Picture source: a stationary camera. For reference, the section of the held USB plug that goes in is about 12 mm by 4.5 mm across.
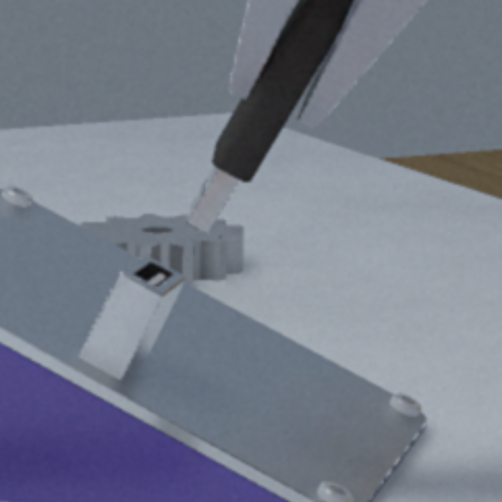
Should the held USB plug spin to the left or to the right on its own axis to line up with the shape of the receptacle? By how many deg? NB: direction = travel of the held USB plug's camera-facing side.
left, 12.8 deg
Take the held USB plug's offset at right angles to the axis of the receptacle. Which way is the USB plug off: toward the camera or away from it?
Toward the camera, 5.0 mm.
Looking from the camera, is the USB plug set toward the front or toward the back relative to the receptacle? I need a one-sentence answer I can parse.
It is set toward the front.
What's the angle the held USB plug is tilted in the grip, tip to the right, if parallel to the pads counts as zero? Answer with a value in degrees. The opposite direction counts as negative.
-5.9
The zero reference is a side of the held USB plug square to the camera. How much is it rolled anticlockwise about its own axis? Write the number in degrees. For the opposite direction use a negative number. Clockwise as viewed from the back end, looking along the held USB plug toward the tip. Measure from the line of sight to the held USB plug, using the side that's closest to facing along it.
5.3
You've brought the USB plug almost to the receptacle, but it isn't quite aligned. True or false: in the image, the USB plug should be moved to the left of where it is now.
True
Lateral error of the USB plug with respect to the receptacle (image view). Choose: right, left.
Right
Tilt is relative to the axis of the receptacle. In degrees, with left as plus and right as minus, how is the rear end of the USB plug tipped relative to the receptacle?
-4.1°
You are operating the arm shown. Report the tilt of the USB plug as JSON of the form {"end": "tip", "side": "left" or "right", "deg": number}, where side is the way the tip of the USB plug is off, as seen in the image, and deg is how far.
{"end": "tip", "side": "left", "deg": 4.1}
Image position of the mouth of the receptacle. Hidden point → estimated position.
(153, 274)
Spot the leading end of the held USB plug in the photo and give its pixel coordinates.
(199, 219)
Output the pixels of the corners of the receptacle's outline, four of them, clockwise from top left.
(132, 274), (150, 261), (174, 273), (156, 287)
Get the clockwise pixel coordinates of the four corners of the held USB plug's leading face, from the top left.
(190, 204), (211, 215), (207, 235), (186, 223)
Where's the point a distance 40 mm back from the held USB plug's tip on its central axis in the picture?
(311, 28)
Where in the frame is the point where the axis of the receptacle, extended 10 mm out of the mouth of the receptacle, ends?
(176, 227)
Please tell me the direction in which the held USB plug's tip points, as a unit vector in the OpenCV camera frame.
[-0.42, 0.77, 0.48]
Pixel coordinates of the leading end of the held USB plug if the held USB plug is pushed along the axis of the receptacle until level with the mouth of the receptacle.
(165, 288)
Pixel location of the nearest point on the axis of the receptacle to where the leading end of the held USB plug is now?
(187, 205)
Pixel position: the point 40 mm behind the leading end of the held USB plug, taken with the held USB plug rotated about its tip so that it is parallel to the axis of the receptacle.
(297, 20)
